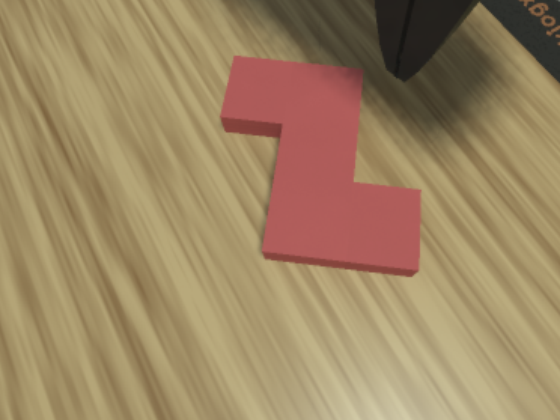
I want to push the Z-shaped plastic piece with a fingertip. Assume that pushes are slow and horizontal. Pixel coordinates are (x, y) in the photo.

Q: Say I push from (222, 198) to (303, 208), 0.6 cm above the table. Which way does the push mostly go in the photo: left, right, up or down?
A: right

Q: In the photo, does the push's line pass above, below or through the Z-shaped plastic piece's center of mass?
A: Below it

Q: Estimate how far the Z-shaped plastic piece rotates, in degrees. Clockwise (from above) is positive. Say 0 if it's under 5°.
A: -20
